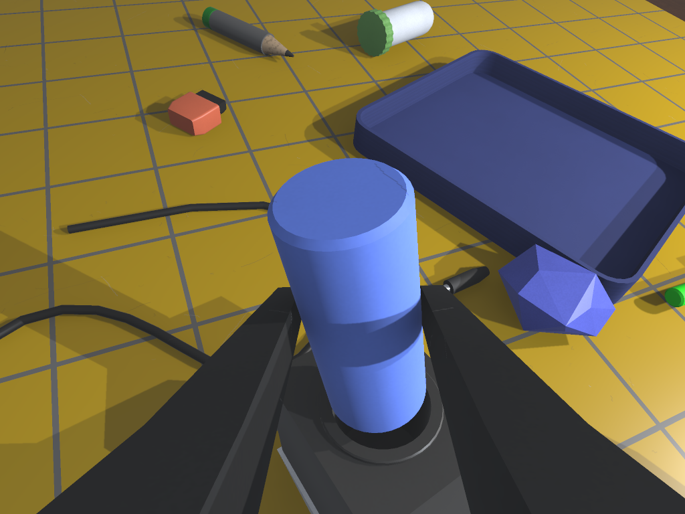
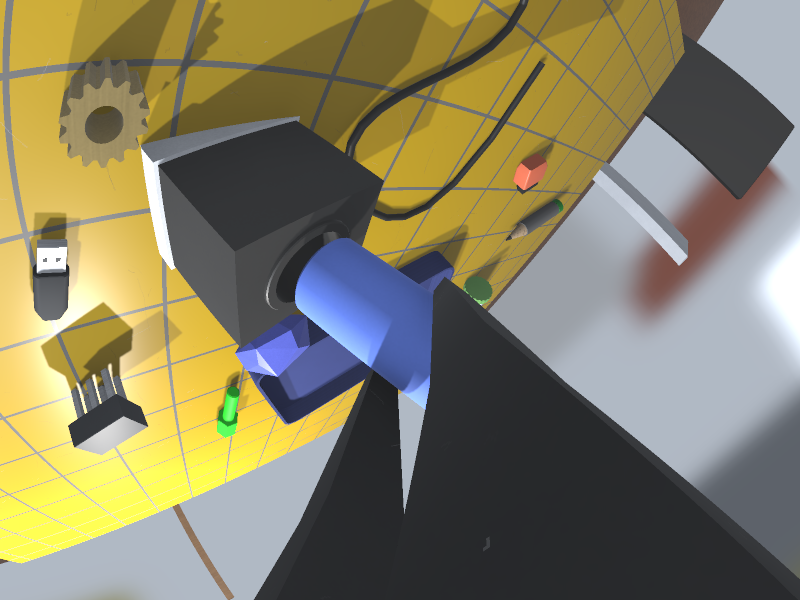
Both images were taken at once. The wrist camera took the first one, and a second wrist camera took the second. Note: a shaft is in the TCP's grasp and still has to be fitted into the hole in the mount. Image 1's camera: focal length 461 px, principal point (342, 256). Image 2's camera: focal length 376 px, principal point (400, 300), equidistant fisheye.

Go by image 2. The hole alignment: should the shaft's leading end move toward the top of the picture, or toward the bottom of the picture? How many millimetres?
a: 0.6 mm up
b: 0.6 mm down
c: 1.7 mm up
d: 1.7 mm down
d
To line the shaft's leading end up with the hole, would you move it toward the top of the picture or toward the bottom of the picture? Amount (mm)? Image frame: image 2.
down, 1.7 mm
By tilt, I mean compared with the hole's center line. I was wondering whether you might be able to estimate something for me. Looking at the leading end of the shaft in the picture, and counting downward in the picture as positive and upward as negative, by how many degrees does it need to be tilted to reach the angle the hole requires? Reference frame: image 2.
-5°
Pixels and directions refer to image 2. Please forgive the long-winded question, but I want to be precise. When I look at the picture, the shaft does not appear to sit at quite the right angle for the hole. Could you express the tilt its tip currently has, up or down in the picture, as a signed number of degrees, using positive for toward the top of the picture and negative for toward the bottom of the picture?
-5°
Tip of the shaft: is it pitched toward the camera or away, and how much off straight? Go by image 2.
Away, 6°
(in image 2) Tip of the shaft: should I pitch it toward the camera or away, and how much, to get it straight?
Toward, 6°
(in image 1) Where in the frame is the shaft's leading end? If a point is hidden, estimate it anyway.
(376, 388)
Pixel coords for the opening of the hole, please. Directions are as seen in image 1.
(380, 402)
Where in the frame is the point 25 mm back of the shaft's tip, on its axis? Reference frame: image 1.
(366, 334)
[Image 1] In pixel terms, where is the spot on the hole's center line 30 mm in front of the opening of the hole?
(383, 332)
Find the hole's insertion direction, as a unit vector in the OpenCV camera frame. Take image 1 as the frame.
[0.04, 0.77, 0.63]
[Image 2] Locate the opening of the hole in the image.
(310, 268)
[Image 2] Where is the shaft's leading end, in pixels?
(324, 274)
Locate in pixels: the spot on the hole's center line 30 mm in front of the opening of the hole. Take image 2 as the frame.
(378, 330)
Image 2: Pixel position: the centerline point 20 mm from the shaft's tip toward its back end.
(372, 309)
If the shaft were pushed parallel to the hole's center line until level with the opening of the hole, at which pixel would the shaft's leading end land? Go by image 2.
(315, 265)
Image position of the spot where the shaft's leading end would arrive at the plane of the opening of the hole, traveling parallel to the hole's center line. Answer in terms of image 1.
(376, 397)
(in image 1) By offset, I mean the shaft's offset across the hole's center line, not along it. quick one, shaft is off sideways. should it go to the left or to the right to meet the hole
to the right
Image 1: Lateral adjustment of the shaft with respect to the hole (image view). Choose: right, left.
Right
